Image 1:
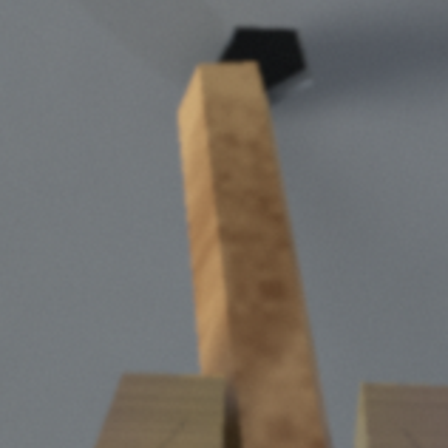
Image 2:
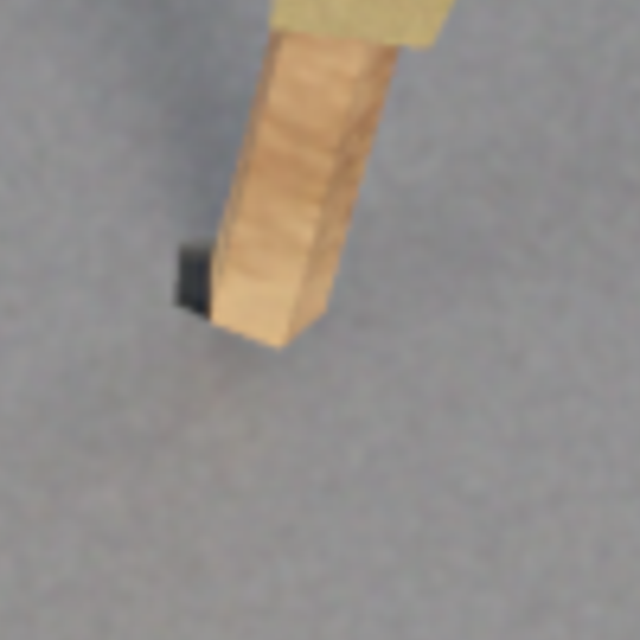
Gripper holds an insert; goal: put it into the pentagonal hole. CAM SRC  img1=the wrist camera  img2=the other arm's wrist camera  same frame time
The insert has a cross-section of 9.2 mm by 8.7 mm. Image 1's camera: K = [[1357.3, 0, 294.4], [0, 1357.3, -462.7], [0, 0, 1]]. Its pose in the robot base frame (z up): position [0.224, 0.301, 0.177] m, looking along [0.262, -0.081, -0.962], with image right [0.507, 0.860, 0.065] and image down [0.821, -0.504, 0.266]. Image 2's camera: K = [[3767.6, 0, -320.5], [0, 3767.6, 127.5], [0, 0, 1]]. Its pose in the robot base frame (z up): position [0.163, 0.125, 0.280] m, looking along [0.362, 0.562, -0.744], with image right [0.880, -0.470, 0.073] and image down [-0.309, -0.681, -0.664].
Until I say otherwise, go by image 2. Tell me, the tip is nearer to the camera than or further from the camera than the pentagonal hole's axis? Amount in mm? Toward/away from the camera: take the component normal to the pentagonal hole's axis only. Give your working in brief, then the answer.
Image 2: tip at (261, 302), pentagonal hole at (231, 281)
Image 1: tip at (225, 97), pentagonal hole at (263, 65)
Let g be the gap along the axis, d the offset away from image 2's camera, and s the offset to the right in image 2
s ≈ 2.6 mm
In image 2 it looks -0.9 mm out along the axis: 0.66 g + 0.75 d - 0.01 s = -0.9
In image 1 it looks -4.0 mm across the axis (right is positive): 0.95 d - 0.32 s = -4.0
Solving: g = 2.5 mm, d = -3.3 mm
=> nearer, 3.3 mm
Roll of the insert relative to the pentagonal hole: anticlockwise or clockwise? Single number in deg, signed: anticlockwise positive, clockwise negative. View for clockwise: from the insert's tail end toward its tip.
2
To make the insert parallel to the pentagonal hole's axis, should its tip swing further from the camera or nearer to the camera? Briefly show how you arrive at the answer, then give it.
If it were straight, the insert would be seen about 41° from end-on
It's seen about 45° from end-on
Its tail end leans 45 - 41 = 4° further from the camera, so its tip points nearer to the camera
=> further
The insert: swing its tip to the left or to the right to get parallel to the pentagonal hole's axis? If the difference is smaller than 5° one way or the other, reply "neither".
neither
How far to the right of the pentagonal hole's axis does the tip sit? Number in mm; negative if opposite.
2.6
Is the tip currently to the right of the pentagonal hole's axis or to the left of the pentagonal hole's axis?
right
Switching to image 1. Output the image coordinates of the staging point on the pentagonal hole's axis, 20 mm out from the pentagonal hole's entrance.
(273, 214)
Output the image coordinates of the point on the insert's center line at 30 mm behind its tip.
(260, 351)
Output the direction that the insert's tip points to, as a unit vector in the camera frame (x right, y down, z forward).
[-0.14, -0.27, 0.95]
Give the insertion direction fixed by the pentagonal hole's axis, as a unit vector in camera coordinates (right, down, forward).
[-0.07, -0.27, 0.96]
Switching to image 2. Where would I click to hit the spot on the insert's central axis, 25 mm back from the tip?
(326, 61)
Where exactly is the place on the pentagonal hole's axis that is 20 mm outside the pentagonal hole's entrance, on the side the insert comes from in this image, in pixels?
(281, 107)
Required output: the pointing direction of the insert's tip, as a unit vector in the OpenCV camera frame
[-0.08, 0.72, 0.69]
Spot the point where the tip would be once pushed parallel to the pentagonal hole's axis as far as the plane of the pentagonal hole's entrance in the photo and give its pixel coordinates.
(255, 322)
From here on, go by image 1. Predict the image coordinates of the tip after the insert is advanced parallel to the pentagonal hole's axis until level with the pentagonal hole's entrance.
(224, 81)
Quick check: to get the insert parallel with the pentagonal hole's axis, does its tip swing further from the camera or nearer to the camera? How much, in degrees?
0°
